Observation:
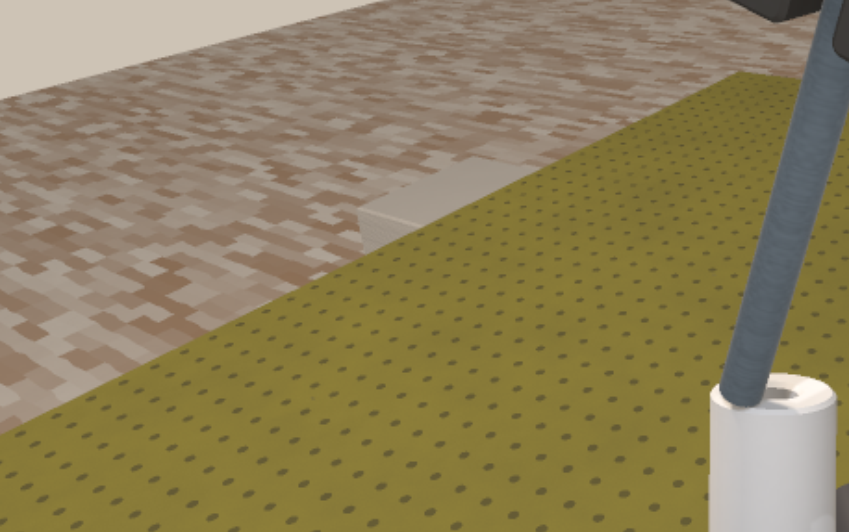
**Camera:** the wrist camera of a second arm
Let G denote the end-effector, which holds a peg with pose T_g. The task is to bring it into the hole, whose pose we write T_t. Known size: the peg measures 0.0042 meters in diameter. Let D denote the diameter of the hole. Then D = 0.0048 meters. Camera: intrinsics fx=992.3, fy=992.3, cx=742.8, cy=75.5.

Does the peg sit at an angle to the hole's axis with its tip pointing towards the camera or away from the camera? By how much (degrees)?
26° away

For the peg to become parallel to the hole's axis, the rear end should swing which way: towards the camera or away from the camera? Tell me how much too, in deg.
26° away

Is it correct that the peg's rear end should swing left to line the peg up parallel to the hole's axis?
yes

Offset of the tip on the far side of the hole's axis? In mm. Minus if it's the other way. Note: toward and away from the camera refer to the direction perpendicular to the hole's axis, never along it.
-4

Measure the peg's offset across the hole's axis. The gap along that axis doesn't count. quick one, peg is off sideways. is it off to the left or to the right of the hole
to the left

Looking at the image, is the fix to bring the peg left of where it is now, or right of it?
The fix is to bring it right.
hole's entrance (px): (773, 390)
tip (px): (741, 390)
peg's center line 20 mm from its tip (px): (792, 210)
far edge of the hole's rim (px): (773, 382)
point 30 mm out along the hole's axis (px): (776, 75)
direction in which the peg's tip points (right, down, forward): [-0.21, 0.88, 0.42]
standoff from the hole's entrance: 1 mm
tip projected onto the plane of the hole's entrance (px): (741, 402)
